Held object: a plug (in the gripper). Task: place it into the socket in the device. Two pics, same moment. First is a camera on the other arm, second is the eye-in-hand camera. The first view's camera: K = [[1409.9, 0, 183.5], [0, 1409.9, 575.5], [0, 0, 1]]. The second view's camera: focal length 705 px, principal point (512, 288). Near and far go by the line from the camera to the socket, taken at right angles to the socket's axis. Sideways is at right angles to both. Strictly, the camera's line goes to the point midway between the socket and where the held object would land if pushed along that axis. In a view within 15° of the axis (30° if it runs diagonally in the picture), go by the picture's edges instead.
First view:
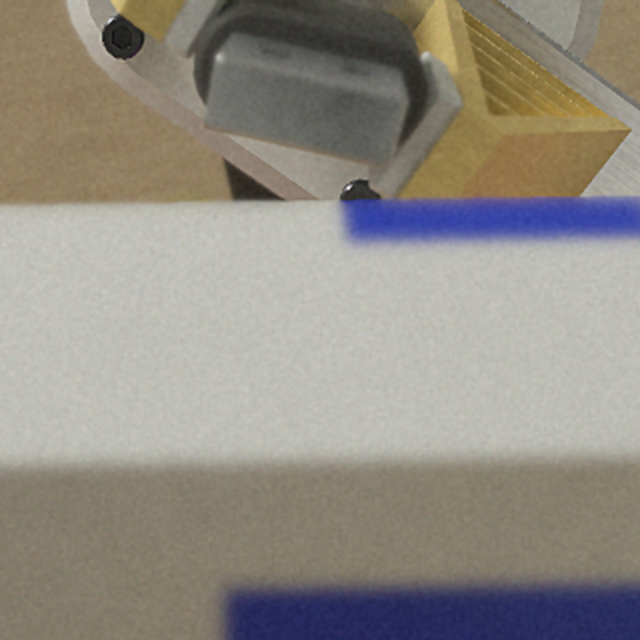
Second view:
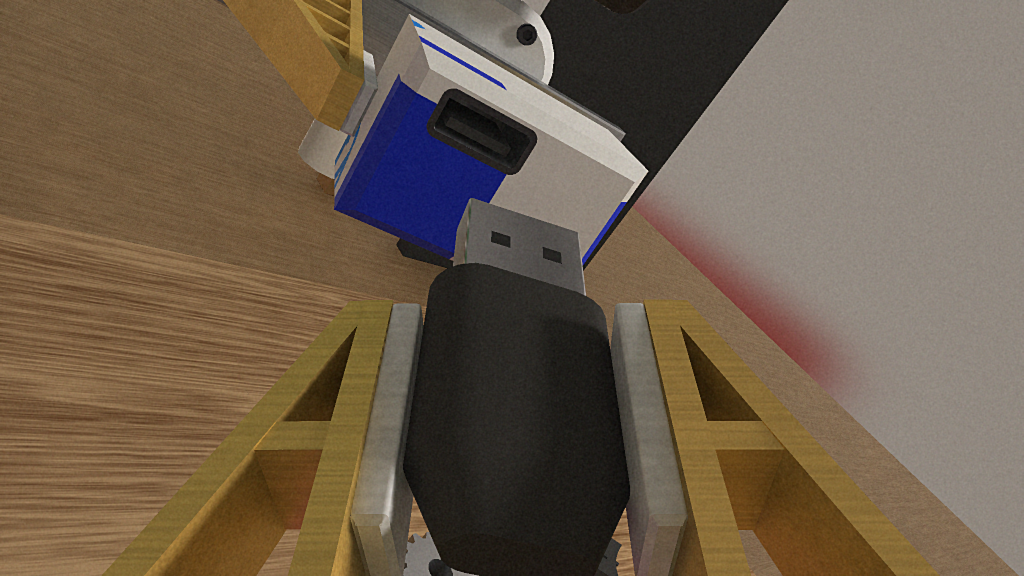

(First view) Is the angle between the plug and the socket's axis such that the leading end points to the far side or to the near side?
near side
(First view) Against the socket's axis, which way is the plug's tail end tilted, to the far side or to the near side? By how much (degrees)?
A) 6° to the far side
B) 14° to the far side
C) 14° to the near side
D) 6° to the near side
B
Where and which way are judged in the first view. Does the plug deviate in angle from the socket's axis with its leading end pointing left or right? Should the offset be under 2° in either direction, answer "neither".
left
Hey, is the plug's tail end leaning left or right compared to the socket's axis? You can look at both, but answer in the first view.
right
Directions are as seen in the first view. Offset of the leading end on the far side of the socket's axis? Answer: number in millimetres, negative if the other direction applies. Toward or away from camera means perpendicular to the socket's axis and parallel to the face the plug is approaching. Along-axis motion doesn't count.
1.6
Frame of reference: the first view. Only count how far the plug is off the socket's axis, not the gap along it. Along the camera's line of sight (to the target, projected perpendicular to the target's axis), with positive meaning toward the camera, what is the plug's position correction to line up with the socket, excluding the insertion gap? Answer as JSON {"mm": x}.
{"mm": 1.6}
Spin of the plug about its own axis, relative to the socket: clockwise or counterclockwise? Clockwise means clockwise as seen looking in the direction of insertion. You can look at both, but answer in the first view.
counterclockwise
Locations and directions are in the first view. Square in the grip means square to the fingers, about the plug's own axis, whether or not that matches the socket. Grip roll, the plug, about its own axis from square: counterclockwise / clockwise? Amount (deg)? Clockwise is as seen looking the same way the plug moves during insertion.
clockwise, 21°
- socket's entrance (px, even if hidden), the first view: (340, 304)
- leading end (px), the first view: (304, 112)
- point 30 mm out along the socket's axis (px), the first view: (300, 63)
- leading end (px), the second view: (518, 230)
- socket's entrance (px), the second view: (483, 133)
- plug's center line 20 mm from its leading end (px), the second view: (518, 372)
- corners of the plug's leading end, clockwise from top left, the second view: (470, 195), (579, 231), (562, 263), (456, 230)
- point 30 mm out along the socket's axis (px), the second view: (535, 234)
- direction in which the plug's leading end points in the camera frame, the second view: [0.01, -0.64, 0.77]
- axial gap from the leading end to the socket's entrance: 26.3 mm
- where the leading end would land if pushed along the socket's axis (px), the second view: (476, 143)
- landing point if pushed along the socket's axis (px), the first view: (339, 335)
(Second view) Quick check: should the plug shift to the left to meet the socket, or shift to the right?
It should shift to the right.
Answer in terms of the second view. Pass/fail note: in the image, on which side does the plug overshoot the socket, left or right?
Left
